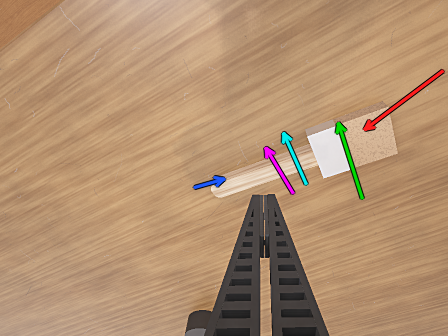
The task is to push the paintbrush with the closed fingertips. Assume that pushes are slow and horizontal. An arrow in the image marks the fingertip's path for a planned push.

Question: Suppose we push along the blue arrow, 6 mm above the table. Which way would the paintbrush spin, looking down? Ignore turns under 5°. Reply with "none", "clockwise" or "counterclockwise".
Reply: none
